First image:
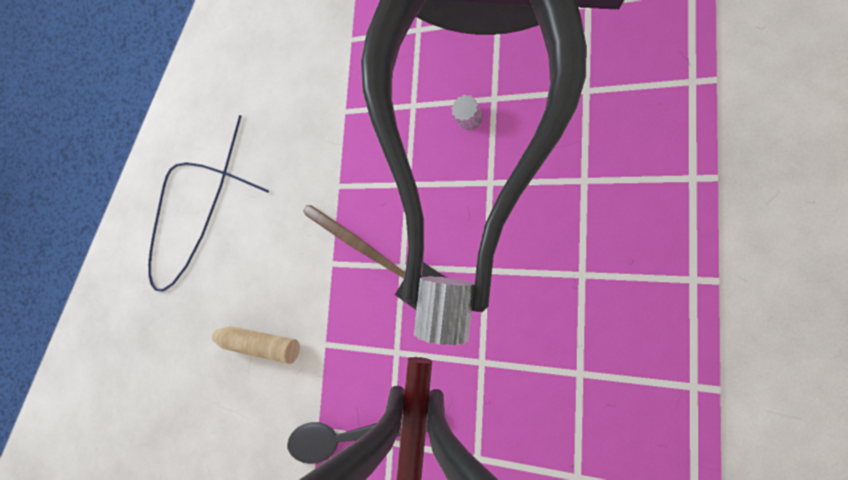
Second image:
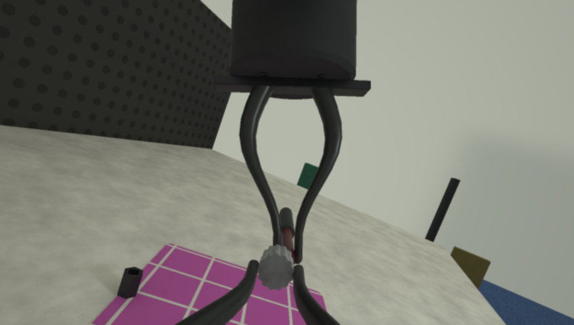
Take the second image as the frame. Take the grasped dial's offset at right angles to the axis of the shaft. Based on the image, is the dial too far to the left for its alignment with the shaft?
Yes

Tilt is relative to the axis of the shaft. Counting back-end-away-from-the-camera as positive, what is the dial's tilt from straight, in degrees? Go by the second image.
-4.2 degrees

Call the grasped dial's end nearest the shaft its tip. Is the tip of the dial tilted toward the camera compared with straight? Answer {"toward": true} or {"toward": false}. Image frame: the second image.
{"toward": false}

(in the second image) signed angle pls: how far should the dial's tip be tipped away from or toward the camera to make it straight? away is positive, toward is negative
-4.2°

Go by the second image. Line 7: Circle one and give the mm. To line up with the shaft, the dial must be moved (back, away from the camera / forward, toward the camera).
Back, away from the camera, 3.6 mm

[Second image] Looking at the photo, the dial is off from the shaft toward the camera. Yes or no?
Yes

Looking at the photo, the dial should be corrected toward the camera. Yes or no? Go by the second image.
No
